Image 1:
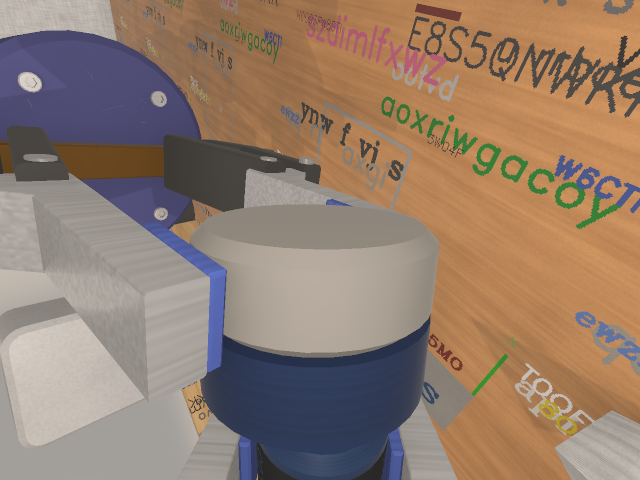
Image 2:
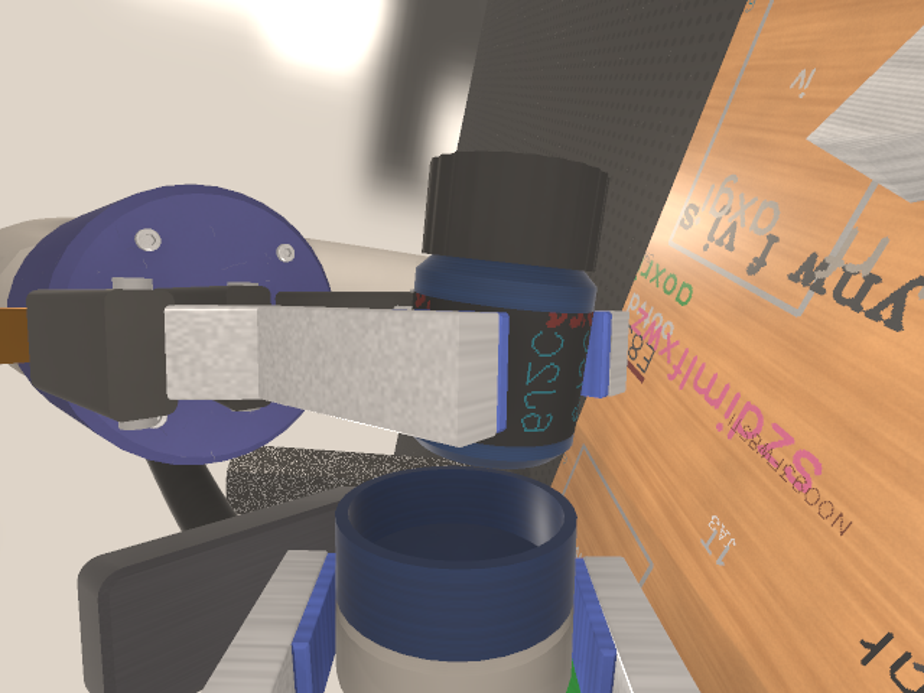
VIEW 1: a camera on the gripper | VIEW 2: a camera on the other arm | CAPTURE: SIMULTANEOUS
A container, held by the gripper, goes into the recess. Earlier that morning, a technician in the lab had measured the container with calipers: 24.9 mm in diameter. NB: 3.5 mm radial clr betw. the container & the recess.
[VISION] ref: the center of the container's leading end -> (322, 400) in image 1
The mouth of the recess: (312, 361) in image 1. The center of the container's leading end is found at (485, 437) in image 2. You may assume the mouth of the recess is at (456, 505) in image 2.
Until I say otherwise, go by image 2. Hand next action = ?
Swing the container's rear end 5° left and 5° farther from the camera, pivoting on its leading end. Shift the container 4 mm left. Then slide it straight in.
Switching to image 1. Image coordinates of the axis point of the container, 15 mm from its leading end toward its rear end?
(320, 456)
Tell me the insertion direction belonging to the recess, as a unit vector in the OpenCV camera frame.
[0.02, -0.97, -0.24]
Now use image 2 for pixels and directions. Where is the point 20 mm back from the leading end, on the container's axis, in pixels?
(501, 302)
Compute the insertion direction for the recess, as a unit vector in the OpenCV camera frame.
[-0.02, 1.00, 0.08]
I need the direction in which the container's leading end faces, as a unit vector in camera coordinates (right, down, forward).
[-0.11, 0.98, 0.18]
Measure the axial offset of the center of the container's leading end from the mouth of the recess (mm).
11
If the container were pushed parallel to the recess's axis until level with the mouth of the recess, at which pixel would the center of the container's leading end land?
(483, 508)
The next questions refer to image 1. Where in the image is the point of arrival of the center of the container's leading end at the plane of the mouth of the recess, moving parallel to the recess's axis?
(324, 349)
